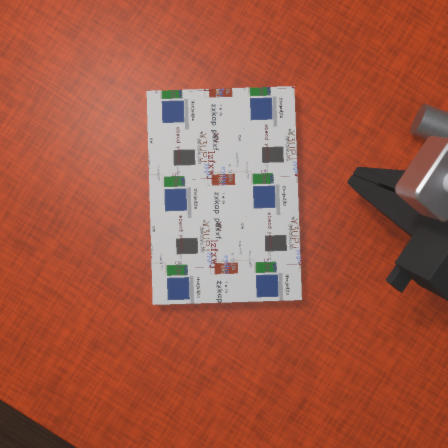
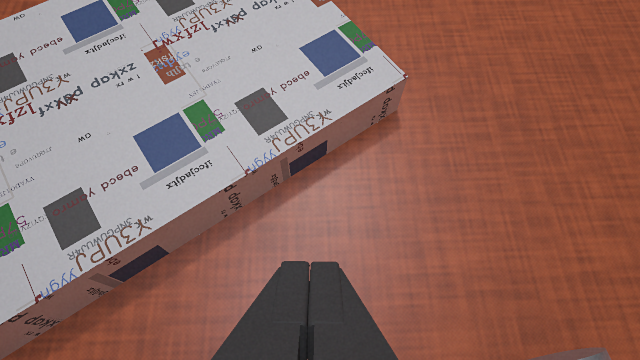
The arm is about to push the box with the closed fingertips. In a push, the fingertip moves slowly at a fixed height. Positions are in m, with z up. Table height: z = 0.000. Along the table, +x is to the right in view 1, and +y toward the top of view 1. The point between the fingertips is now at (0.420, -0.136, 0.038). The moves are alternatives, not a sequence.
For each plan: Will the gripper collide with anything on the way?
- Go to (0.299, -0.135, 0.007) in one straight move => Yes
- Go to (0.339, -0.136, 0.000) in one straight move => Yes
